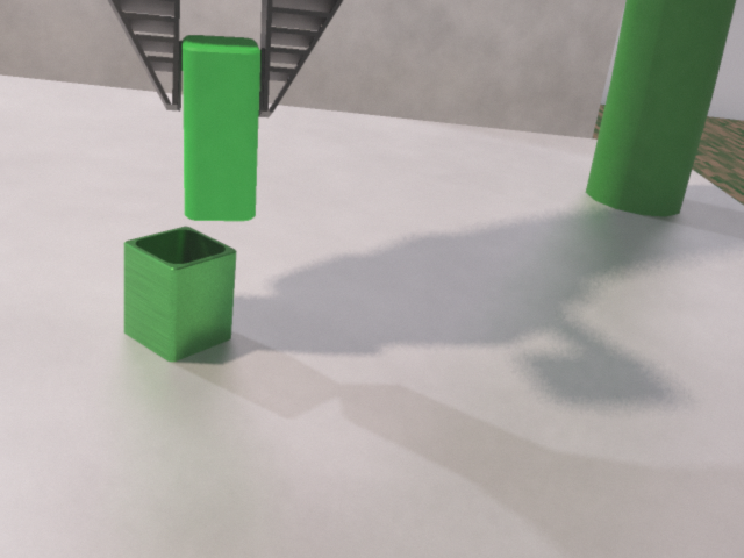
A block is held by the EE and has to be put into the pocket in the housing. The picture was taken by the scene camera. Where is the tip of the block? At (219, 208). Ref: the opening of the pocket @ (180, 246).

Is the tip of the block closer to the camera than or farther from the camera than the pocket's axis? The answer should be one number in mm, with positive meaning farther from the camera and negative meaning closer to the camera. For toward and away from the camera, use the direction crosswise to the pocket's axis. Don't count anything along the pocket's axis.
+3.4
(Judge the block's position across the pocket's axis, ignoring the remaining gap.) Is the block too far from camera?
Yes
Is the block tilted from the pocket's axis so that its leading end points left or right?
right
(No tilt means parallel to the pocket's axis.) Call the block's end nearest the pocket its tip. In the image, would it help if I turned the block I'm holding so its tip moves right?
No
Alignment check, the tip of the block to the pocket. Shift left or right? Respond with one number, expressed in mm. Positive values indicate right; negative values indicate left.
-11.4
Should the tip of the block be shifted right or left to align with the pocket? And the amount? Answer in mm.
11.4 mm left
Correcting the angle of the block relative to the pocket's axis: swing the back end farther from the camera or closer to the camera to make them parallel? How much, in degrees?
1 degree farther
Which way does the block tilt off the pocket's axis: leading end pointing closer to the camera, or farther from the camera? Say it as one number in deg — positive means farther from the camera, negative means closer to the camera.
+1
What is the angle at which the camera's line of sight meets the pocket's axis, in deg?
67
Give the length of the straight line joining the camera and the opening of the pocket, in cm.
26.6 cm
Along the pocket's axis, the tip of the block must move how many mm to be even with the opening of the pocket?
11.9 mm
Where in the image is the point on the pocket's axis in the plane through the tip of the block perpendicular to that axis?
(182, 210)
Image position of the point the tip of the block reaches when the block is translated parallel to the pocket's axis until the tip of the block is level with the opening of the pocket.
(217, 243)
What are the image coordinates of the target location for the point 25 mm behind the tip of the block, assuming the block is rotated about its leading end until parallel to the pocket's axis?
(223, 131)
